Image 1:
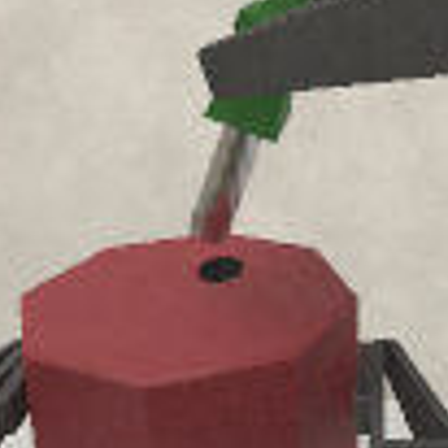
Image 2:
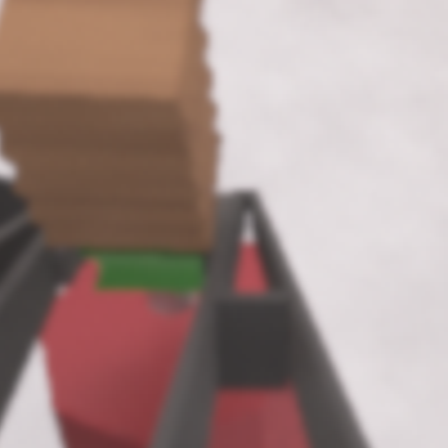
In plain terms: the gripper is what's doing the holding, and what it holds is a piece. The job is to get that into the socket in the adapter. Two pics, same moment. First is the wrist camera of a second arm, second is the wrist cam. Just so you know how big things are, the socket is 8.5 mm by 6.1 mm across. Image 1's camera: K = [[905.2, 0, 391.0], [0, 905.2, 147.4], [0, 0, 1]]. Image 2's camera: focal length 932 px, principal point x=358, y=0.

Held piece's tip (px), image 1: x=207, y=231
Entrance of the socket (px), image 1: x=220, y=268
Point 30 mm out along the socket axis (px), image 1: x=207, y=48
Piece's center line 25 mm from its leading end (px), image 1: x=274, y=46
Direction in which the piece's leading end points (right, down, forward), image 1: [-0.36, 0.91, 0.22]
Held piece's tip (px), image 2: x=171, y=299
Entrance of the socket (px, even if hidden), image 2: x=215, y=333
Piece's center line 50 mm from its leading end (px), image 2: x=123, y=141
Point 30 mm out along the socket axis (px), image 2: x=199, y=191
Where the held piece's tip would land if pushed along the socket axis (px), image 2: x=176, y=333
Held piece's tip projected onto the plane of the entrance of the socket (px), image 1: x=211, y=288

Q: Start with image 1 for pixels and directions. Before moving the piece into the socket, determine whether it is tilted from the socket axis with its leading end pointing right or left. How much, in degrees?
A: Left, 21.3°

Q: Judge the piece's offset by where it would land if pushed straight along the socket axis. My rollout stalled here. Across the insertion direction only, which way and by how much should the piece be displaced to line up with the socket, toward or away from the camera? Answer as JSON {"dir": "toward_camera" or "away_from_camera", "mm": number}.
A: {"dir": "away_from_camera", "mm": 6}

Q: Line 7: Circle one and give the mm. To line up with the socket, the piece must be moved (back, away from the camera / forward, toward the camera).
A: Back, away from the camera, 6 mm
